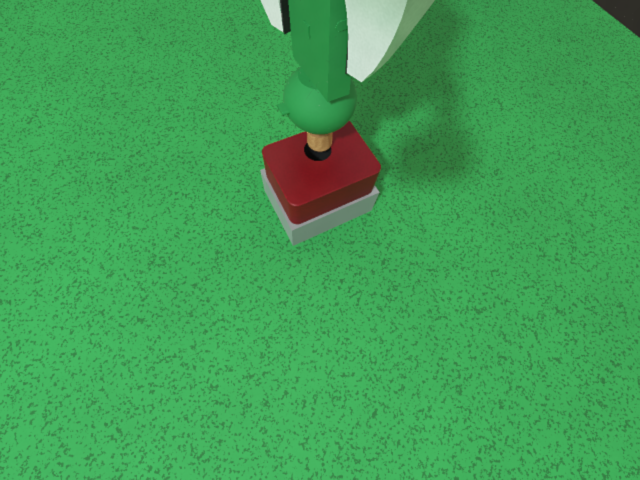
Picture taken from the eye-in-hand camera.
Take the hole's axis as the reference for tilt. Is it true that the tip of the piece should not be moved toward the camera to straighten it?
Yes
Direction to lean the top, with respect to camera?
Toward the camera.
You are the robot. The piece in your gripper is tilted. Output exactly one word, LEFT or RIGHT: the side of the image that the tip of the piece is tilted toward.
RIGHT
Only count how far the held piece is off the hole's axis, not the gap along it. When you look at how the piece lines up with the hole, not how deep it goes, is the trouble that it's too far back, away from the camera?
Yes
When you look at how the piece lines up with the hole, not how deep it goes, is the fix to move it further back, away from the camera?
No
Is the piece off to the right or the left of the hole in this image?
The right
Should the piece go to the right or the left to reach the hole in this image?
The left
